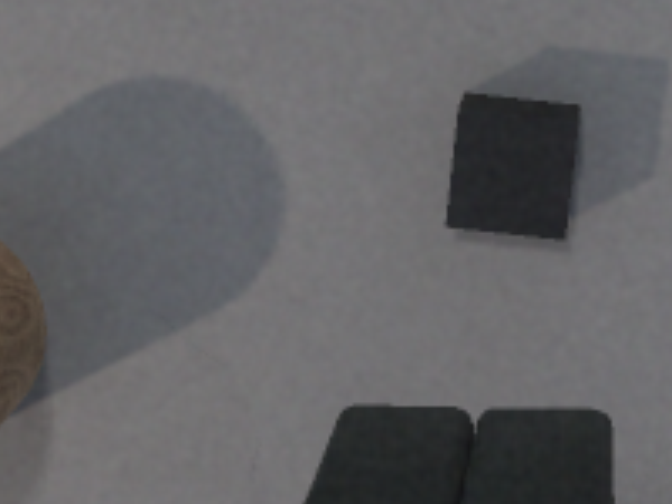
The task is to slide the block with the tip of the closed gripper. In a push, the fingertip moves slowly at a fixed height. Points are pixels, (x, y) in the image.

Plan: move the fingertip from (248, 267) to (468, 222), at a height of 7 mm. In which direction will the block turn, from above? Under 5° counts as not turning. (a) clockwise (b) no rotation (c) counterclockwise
c
